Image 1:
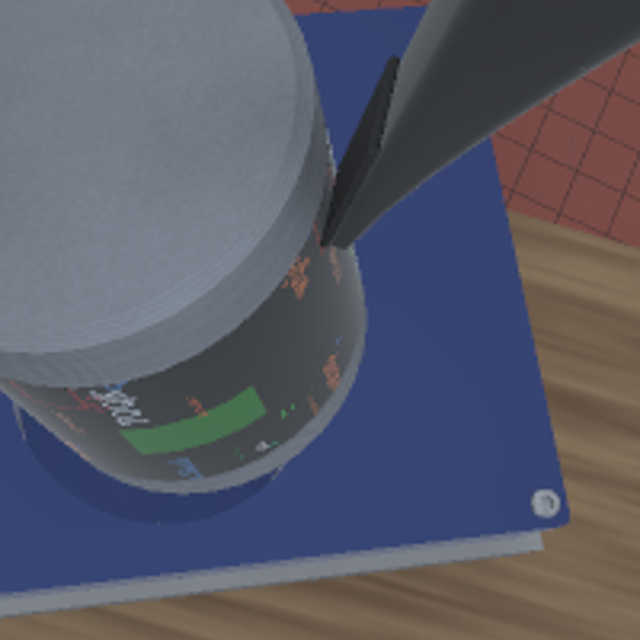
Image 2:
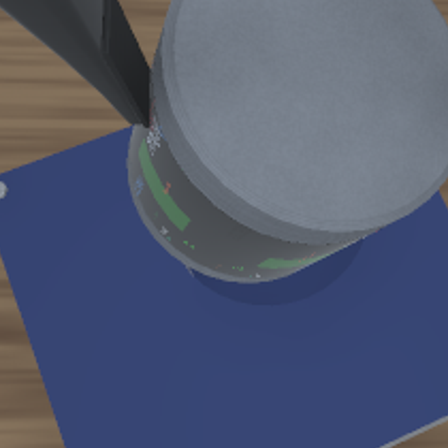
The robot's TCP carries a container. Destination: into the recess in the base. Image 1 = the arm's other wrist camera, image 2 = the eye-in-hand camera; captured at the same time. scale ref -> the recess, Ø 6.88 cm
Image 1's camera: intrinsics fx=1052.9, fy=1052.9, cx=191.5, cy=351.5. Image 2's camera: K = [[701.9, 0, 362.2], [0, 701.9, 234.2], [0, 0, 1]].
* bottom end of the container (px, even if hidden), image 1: (197, 331)
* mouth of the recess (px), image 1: (163, 369)
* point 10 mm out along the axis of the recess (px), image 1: (165, 358)
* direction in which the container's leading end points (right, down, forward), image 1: [0.24, 0.37, 0.90]
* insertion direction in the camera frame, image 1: [-0.07, 0.26, 0.96]
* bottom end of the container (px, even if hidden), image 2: (244, 172)
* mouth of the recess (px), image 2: (268, 205)
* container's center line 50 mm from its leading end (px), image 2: (296, 110)
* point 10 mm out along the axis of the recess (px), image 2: (266, 196)
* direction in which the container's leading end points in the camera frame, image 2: [-0.39, 0.20, 0.90]
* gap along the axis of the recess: 34.1 mm
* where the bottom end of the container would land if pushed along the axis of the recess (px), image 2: (253, 206)
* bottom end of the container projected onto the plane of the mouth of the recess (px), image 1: (186, 373)
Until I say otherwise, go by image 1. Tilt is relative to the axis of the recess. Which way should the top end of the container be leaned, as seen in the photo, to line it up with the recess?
Right
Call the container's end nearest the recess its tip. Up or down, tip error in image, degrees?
Down 7°
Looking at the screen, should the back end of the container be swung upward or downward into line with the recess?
downward
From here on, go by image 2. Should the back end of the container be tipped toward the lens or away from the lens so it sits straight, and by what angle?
Away from the lens, 7°
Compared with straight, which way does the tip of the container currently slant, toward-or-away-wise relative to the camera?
Away from the camera
